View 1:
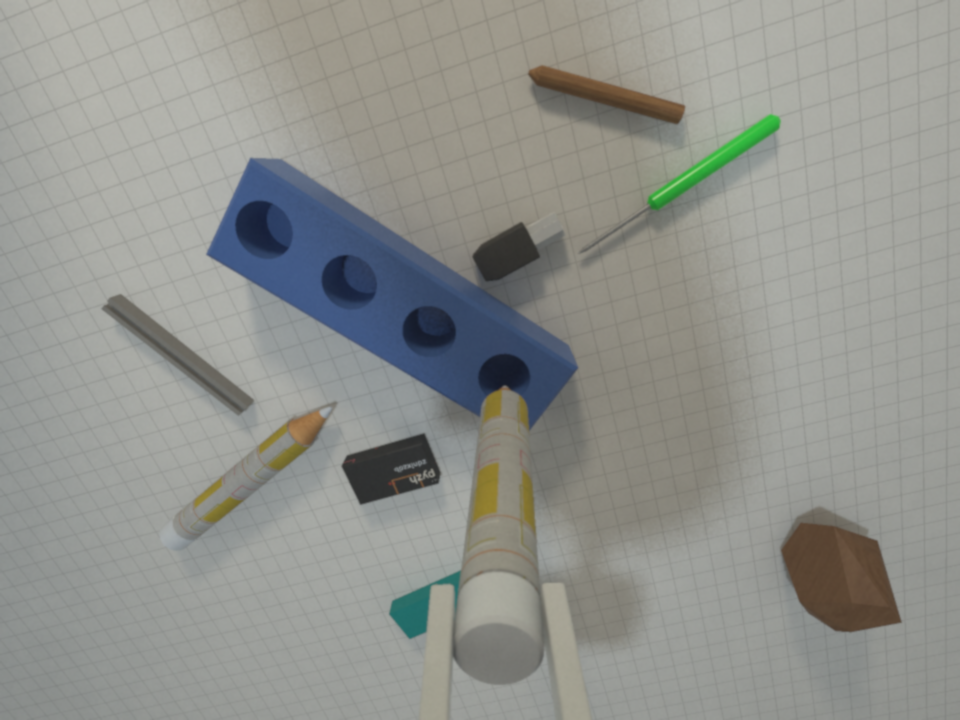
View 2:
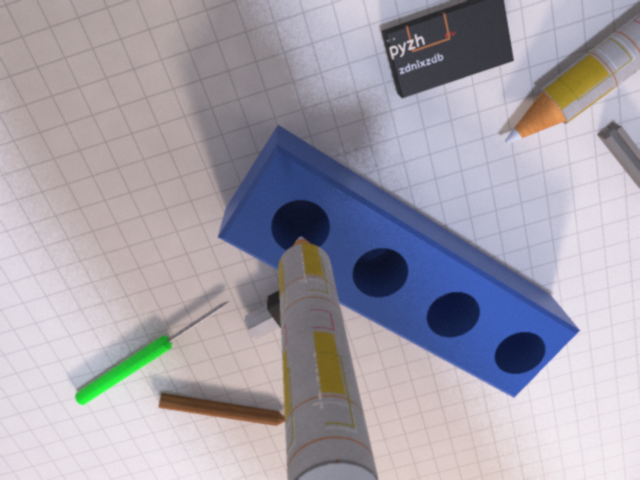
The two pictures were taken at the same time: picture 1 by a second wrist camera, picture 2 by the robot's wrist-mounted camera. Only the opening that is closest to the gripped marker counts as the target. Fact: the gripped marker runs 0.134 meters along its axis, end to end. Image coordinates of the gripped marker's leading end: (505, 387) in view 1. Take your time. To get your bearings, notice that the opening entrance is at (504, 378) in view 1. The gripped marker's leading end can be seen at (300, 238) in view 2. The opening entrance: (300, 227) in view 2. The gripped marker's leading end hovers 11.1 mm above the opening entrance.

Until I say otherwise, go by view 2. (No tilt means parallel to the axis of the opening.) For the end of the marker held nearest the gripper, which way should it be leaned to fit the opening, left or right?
left

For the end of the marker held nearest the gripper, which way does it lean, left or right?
right

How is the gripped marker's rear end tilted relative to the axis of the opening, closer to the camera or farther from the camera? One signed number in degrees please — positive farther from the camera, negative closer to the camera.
0.4
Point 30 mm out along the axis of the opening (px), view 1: (505, 406)
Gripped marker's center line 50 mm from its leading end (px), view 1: (503, 443)
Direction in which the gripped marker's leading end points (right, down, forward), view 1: [0.05, -0.34, 0.94]
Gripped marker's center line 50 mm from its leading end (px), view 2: (309, 306)
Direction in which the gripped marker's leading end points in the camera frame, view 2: [-0.09, -0.43, 0.90]
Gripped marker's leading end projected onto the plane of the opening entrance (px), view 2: (300, 227)
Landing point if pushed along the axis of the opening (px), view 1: (504, 378)

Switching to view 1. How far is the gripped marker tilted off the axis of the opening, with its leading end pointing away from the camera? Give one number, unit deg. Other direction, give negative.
0.5
